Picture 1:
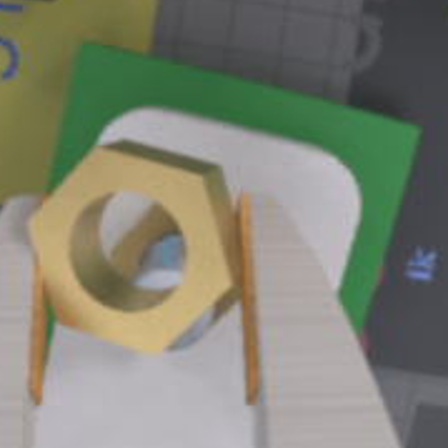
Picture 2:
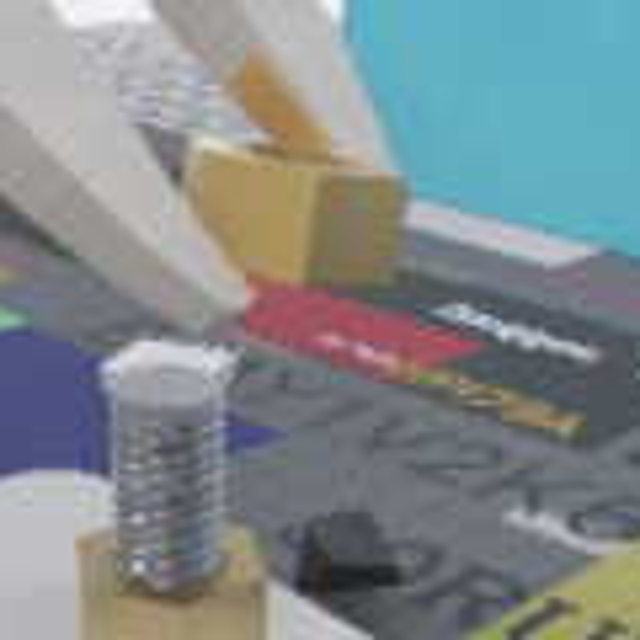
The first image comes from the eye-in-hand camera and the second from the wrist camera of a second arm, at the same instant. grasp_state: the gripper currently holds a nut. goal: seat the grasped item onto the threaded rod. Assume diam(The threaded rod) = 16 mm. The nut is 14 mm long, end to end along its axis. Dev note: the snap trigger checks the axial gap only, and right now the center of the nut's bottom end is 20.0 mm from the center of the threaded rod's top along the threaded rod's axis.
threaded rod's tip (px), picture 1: [169, 309]
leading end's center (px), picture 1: [153, 234]
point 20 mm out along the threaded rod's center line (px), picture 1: [160, 347]
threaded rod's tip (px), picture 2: [167, 382]
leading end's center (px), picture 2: [280, 263]
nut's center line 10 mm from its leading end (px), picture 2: [292, 184]
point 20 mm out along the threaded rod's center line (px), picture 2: [168, 238]
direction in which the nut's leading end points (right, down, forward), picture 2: [-0.18, 0.98, 0.08]
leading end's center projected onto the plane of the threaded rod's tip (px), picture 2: [276, 412]
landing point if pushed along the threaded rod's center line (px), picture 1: [163, 210]
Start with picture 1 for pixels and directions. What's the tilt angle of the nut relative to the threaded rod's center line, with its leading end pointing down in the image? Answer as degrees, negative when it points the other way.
+1
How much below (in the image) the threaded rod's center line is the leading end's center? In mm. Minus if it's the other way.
-17.5
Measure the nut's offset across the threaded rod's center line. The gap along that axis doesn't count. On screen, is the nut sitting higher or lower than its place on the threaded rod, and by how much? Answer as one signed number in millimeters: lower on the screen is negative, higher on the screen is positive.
+17.5 mm
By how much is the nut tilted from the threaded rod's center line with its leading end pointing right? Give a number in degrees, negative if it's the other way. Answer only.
+10
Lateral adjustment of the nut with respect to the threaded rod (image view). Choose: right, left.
Right
